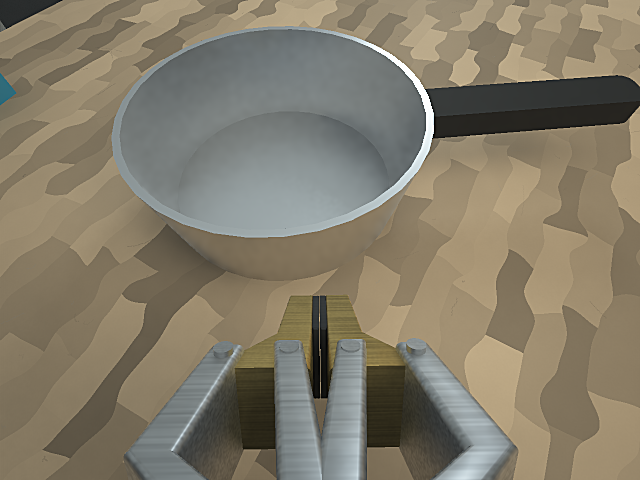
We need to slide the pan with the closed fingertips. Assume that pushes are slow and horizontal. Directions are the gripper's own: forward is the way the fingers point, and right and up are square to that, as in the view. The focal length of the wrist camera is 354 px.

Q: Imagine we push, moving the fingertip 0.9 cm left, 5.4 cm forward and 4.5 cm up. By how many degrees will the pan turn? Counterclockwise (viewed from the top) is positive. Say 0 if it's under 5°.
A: 0

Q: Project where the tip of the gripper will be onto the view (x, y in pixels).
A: (297, 169)

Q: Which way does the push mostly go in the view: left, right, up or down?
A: up
